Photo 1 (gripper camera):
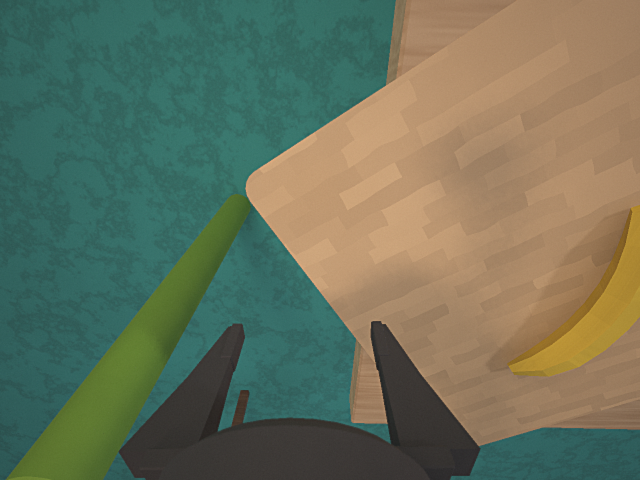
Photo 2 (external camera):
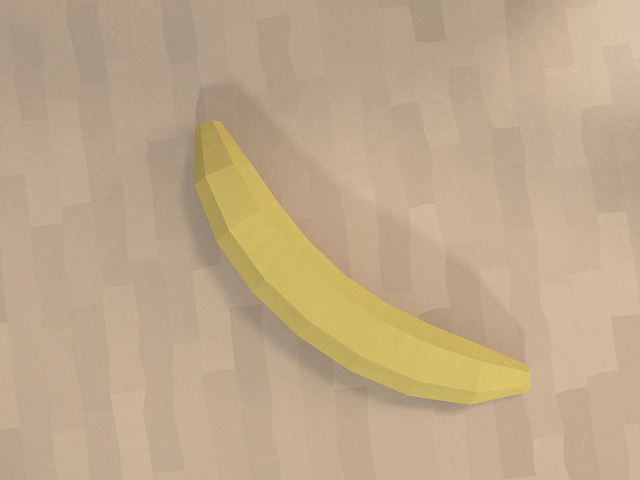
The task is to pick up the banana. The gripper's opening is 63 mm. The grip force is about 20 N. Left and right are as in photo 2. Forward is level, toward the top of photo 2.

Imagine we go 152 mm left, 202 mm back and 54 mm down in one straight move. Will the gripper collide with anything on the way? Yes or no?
Yes
